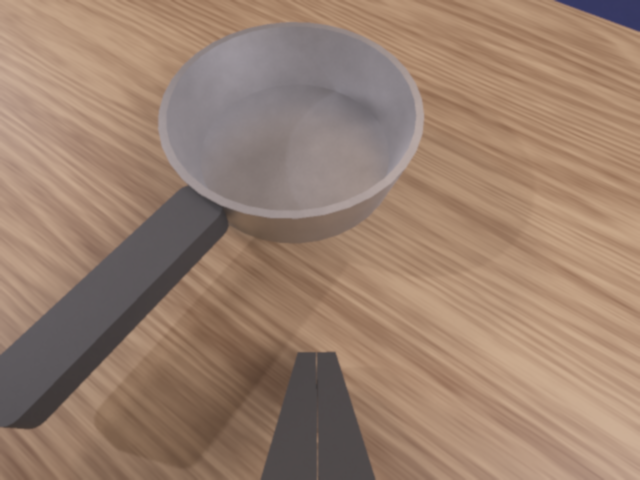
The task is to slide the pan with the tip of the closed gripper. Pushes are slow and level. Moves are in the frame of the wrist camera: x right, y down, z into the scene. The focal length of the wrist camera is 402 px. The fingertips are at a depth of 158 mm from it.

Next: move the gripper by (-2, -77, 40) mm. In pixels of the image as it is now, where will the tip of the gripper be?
(312, 183)

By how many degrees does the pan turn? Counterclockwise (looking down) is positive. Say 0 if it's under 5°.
7

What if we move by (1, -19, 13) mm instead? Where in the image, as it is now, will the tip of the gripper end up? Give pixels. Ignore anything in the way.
(318, 311)
